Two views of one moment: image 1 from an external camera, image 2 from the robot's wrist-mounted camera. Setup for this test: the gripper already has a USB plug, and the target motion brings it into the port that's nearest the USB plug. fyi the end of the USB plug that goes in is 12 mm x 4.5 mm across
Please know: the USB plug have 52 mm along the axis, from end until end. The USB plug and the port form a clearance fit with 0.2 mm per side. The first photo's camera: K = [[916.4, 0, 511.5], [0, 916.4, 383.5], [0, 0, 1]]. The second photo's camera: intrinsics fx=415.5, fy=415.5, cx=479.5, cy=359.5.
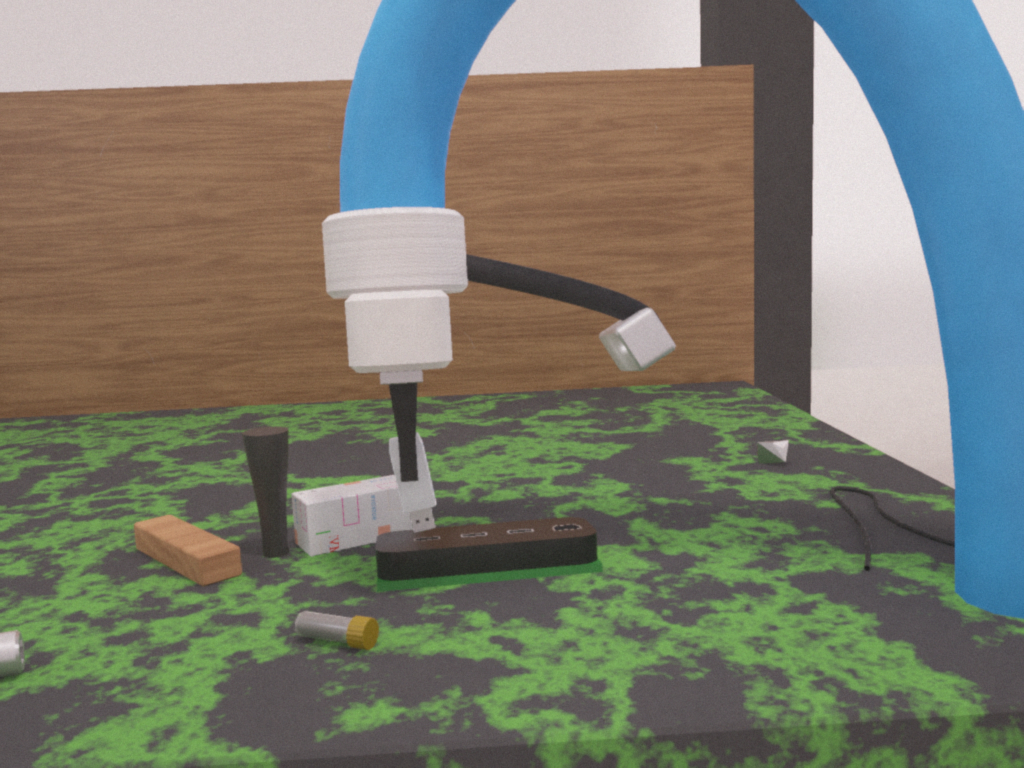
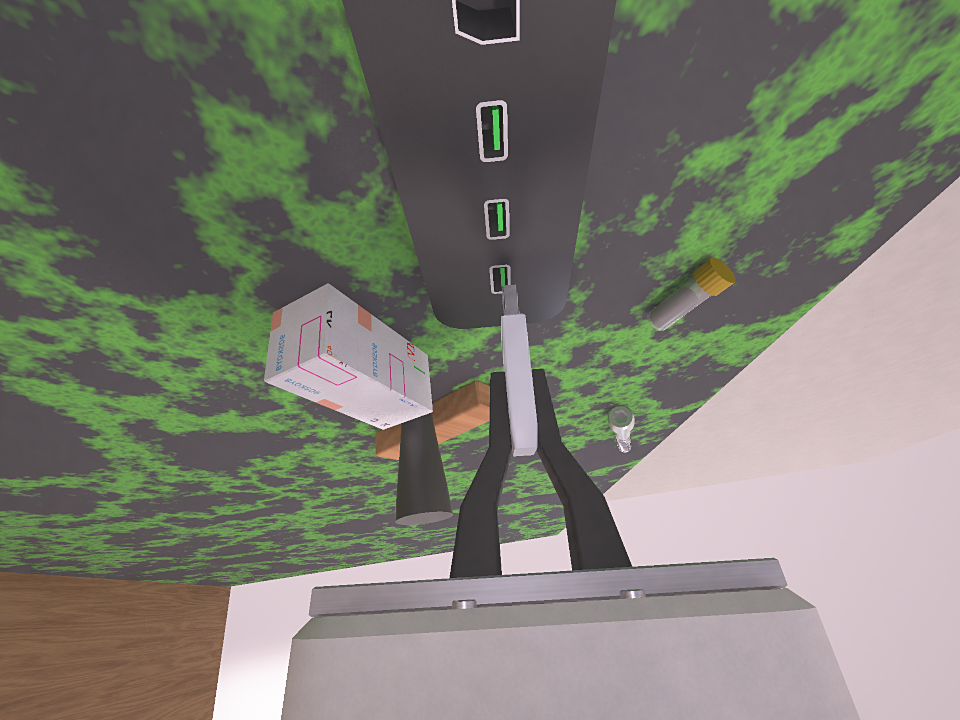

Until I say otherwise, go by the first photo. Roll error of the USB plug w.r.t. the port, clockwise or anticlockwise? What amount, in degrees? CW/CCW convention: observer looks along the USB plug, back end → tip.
1° clockwise
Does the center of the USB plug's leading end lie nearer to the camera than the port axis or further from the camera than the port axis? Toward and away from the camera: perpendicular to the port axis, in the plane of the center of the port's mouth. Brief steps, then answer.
The first photo: tip at [424, 529], port at [426, 538]
The second photo: tip at [509, 293], port at [500, 279]
Let g be the gap along the axis, d the offset away from the first photo's camera, and s the offset to the right in the first photo
s ≈ -0.9 mm
In the first photo it looks 4.9 mm out along the axis: 0.97 g + 0.23 d = 4.9
In the second photo it looks 2.4 mm across the axis (right is positive): -1.0 d + 0.05 s = 2.4
Solving: g = 5.6 mm, d = -2.4 mm
So: Nearer
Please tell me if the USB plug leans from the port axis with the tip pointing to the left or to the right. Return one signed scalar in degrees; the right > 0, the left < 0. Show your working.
Tip at [424, 529]
20 mm back along its center line: [416, 494]
If it were straight, that would be at [422, 493]
The difference has a component of 5.8 px to the left
At about 1.86 px/mm, that's 5.8 / 1.86 = 3.1 mm
Its back end leans asin(3.1 / 20) = 9° that way, so its tip points to the right
So: 9
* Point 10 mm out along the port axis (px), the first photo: [425, 520]
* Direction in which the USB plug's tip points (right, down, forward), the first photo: [0.21, 0.97, 0.08]
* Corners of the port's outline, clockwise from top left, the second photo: [492, 267], [507, 266], [508, 290], [494, 292]
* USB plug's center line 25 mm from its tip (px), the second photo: [516, 363]
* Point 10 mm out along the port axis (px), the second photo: [502, 303]
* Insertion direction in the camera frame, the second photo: [-0.05, -0.86, 0.50]
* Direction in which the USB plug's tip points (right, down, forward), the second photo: [-0.06, -0.93, 0.36]
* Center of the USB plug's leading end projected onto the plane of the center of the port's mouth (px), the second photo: [507, 280]
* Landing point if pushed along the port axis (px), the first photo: [425, 539]
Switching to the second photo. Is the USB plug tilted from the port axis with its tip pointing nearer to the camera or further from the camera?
Nearer
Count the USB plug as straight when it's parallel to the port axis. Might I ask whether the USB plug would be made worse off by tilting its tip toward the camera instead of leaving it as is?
Yes
